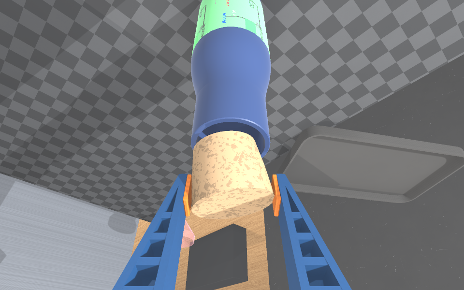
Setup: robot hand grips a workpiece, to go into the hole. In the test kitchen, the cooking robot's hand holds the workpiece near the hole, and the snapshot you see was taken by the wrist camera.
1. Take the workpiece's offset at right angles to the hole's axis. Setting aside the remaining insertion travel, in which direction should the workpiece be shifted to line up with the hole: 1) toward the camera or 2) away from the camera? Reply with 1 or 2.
2
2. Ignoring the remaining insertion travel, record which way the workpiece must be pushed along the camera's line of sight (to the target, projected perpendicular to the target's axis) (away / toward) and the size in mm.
Away, 2.0 mm
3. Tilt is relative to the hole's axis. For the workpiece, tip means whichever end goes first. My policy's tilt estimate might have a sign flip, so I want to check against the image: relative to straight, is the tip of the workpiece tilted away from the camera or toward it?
The tip is tilted toward the camera.
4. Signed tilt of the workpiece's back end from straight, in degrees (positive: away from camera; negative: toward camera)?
+7°
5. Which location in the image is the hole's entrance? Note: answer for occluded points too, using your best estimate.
(230, 146)
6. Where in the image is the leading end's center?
(224, 149)
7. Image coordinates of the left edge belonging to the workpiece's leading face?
(193, 152)
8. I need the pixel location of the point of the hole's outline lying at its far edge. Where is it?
(230, 166)
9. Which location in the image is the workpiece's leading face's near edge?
(225, 131)
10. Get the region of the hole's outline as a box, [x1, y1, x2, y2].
[196, 121, 265, 166]
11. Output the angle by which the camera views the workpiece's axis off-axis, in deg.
59
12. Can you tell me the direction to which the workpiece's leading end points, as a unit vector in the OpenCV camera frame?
[-0.15, -0.84, 0.53]
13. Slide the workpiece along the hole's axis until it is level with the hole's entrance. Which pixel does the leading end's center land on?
(224, 143)
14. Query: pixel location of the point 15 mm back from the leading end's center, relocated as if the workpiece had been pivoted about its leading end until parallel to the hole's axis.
(224, 176)
